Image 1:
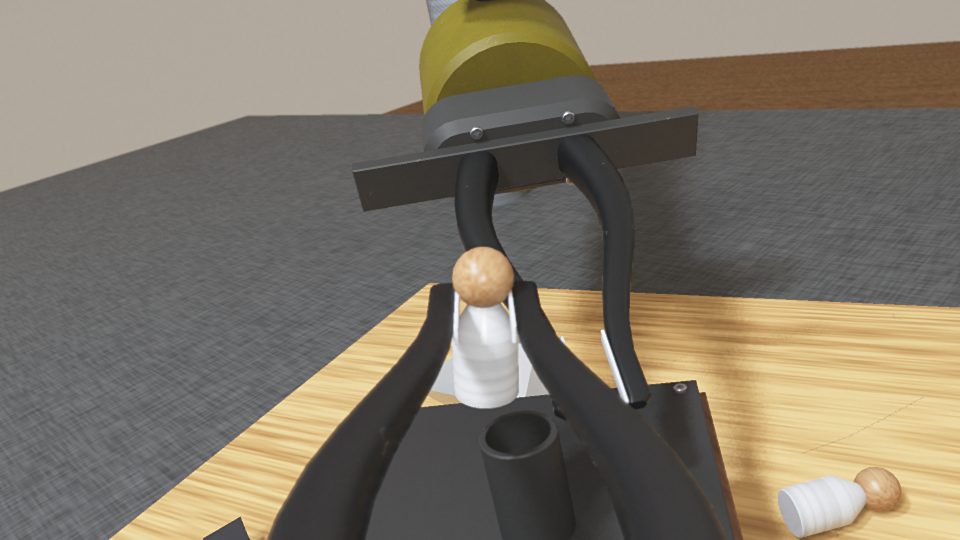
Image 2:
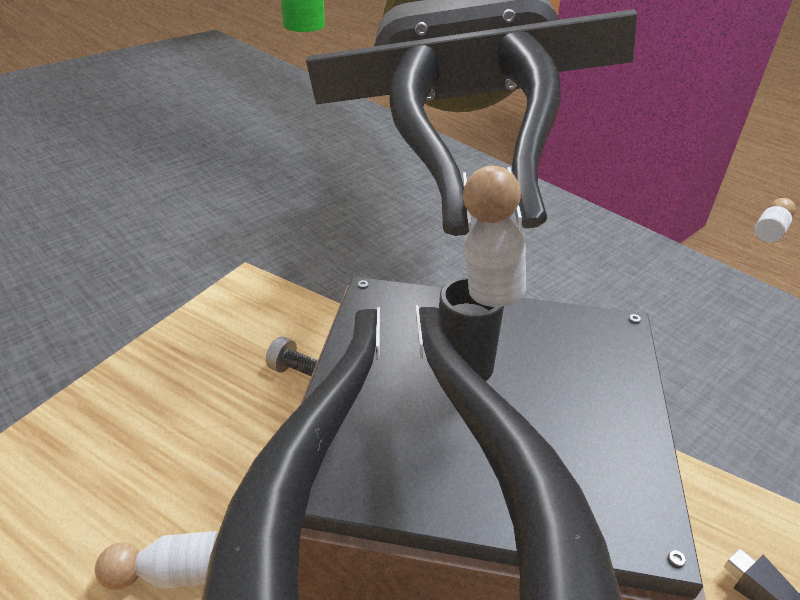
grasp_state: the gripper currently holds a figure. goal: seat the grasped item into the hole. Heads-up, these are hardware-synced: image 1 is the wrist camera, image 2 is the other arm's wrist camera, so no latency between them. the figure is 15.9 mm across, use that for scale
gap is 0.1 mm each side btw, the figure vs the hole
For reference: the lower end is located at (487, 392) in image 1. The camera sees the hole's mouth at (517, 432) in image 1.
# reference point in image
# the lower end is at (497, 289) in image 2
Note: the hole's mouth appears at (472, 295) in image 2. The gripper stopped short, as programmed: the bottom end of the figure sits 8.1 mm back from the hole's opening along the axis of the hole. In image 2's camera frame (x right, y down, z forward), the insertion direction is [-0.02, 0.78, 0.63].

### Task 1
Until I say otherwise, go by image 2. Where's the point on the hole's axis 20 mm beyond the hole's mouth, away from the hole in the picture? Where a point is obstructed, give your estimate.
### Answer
(479, 239)

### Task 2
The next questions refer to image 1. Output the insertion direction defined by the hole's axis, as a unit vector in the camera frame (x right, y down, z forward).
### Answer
[0.20, 0.91, 0.37]

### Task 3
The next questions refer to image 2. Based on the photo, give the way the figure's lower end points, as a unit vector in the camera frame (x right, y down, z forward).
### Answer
[0.15, 0.77, 0.62]

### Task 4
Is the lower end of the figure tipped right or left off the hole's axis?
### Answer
Right

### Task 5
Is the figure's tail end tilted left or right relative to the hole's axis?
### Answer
Left

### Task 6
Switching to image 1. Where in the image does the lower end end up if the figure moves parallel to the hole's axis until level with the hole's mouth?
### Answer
(493, 420)

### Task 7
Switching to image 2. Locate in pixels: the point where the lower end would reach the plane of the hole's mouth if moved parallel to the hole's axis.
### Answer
(494, 311)

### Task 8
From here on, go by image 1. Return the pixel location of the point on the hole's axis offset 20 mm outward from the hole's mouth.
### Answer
(502, 360)

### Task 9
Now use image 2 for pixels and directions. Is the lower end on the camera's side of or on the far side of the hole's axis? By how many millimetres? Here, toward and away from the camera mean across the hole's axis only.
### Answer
Camera's side, 6.3 mm

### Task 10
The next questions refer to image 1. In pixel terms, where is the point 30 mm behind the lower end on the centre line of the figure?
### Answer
(483, 279)

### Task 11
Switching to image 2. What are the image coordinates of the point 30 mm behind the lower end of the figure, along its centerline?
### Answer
(491, 196)

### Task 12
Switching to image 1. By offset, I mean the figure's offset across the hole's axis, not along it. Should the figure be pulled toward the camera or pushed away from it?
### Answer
pulled

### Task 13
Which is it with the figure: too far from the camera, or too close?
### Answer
Too far from the camera, 7.7 mm.
